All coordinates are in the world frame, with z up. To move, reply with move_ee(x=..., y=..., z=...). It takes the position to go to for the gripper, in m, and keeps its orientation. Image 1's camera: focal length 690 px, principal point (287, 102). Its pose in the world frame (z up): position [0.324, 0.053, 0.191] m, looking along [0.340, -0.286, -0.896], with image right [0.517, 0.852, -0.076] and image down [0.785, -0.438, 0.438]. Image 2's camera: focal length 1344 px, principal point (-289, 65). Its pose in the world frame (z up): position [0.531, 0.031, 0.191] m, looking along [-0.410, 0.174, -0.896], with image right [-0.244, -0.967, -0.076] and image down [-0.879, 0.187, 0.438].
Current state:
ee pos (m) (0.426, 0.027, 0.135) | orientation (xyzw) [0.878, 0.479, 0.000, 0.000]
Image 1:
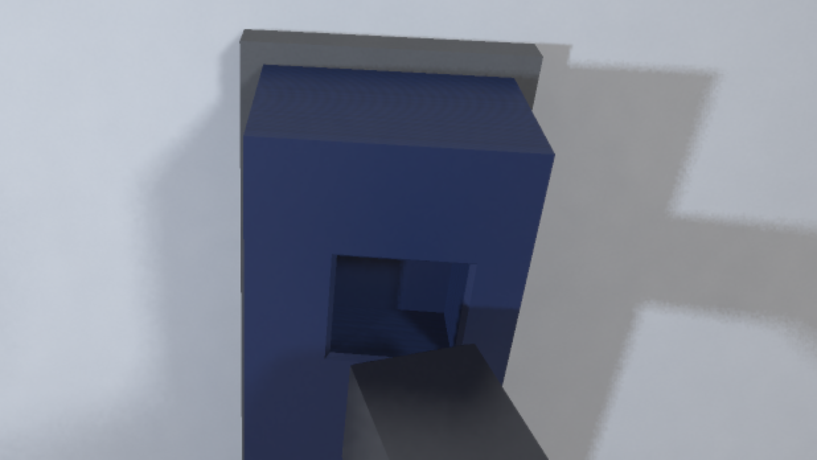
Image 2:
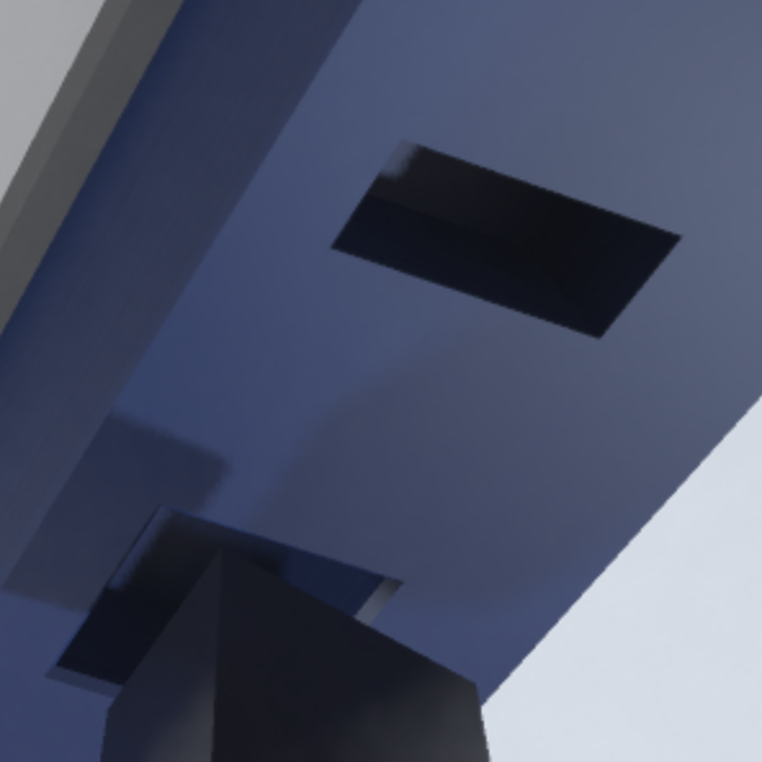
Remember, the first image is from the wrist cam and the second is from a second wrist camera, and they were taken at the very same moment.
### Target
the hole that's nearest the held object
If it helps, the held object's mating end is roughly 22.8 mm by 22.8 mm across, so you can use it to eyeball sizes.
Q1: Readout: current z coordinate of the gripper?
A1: 0.135
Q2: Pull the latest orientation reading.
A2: [0.878, 0.479, 0.000, 0.000]
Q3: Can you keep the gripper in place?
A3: move_ee(x=0.426, y=0.027, z=0.135)
